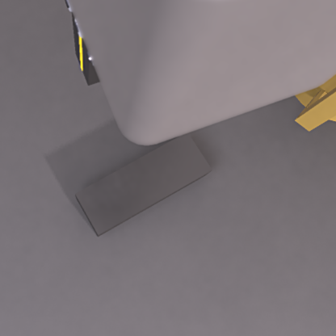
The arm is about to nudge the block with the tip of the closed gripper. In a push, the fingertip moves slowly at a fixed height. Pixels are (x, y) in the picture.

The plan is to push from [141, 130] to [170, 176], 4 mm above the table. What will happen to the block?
It slides, and turns clockwise by about 35° (seen from above).
